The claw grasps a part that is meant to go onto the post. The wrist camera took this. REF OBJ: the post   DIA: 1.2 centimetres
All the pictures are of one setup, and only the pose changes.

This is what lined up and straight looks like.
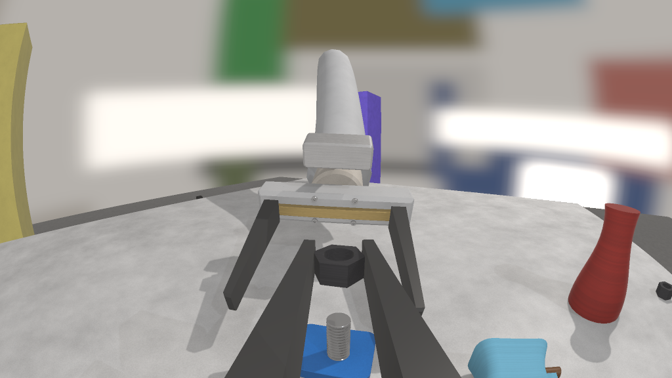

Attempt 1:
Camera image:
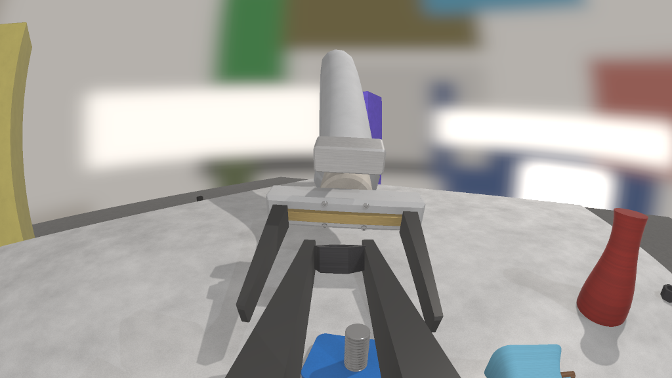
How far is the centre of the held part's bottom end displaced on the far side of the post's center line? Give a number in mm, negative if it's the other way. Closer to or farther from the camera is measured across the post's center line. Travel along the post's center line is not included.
3.1
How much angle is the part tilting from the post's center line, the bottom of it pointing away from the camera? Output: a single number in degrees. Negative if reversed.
-19
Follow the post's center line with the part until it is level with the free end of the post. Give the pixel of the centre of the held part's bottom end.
(338, 326)
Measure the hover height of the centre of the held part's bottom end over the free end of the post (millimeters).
31.2 mm

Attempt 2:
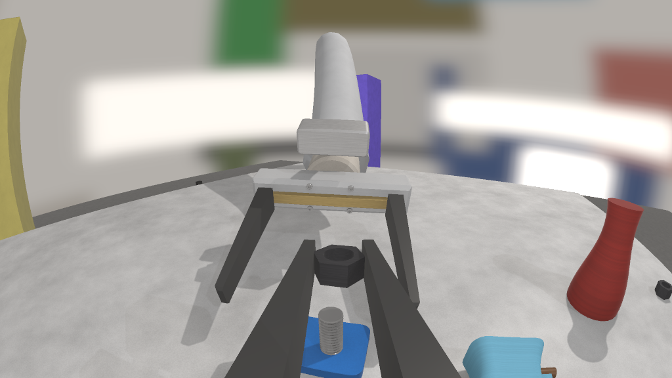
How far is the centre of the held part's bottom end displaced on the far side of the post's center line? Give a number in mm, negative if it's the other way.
2.0
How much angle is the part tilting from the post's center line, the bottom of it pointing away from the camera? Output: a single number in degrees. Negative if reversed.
-4
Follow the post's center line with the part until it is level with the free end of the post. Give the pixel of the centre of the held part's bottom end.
(338, 311)
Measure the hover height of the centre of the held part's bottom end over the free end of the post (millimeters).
20.7 mm
